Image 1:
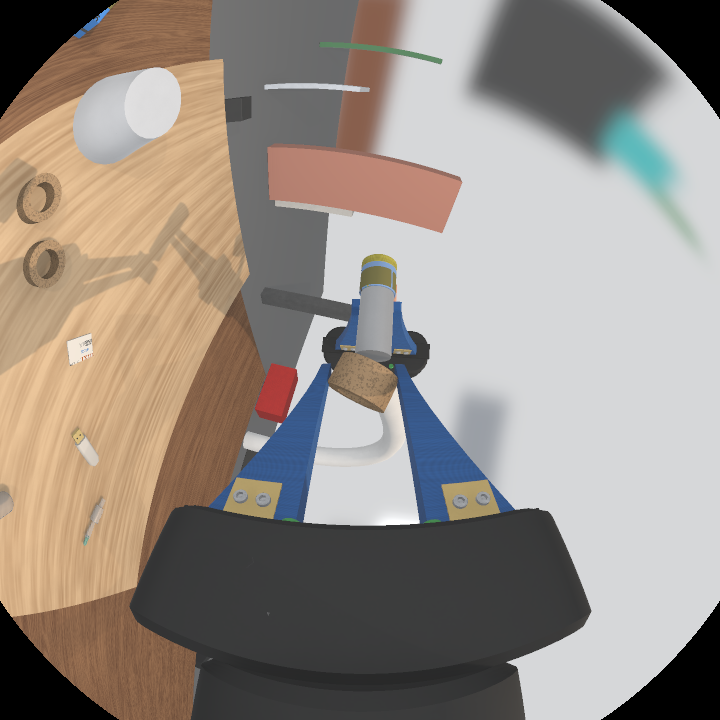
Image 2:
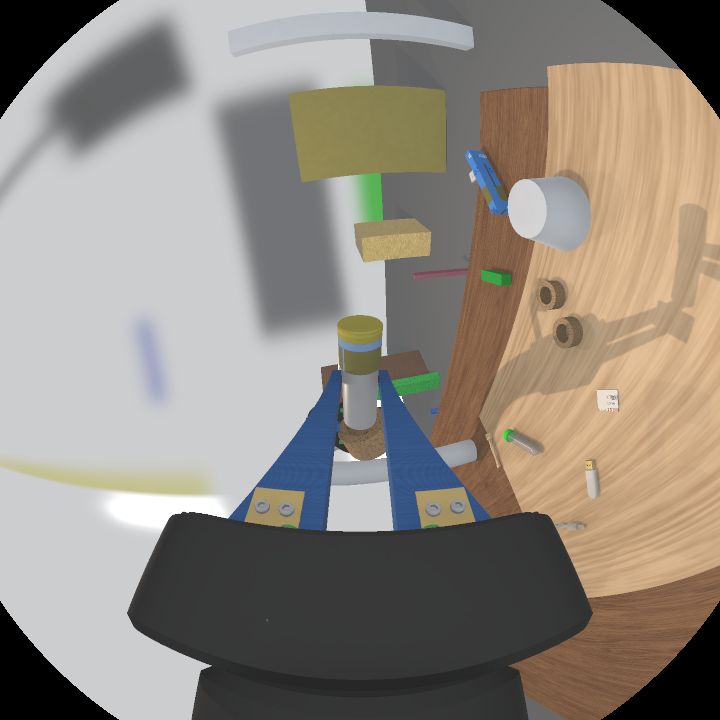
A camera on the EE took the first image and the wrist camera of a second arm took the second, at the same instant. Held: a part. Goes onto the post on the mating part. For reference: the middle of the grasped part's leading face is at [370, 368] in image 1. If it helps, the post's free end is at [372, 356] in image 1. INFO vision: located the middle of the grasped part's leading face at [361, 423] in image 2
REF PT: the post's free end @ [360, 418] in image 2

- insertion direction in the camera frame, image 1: [0.09, -0.95, 0.30]

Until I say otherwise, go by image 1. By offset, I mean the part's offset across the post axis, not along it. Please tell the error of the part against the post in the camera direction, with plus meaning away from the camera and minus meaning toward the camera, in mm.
-3.2 mm

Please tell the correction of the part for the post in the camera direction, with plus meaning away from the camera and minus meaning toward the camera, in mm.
+3.2 mm
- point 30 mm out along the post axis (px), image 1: [369, 405]

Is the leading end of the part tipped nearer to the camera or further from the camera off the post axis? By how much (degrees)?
1° nearer
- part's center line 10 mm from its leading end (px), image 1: [362, 383]
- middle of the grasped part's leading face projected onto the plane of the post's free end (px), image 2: [361, 415]
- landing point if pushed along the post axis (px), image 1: [371, 354]
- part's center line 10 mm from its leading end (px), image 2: [366, 432]
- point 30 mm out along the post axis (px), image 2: [360, 446]

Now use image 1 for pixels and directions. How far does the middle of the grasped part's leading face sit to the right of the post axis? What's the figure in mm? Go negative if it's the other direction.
-0.8

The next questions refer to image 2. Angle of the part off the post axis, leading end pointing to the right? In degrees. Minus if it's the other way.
-22

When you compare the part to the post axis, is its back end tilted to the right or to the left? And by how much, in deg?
22° right
